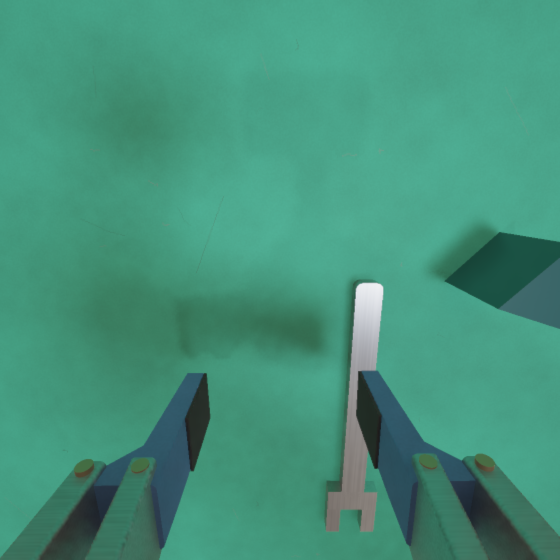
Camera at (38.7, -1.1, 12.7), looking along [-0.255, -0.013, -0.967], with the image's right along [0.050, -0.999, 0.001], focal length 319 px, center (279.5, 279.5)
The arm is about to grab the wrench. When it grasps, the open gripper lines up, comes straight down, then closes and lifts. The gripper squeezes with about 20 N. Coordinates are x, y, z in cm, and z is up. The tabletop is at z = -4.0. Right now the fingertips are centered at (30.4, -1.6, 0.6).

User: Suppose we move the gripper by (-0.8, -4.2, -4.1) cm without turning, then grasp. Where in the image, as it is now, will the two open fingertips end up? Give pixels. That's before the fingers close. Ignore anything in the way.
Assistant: (299, 367) and (413, 365)

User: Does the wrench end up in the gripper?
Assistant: Yes

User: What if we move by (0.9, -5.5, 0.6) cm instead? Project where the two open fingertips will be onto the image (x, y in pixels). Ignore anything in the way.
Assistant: (340, 392) and (497, 389)

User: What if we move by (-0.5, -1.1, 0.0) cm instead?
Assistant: (234, 406) and (381, 404)
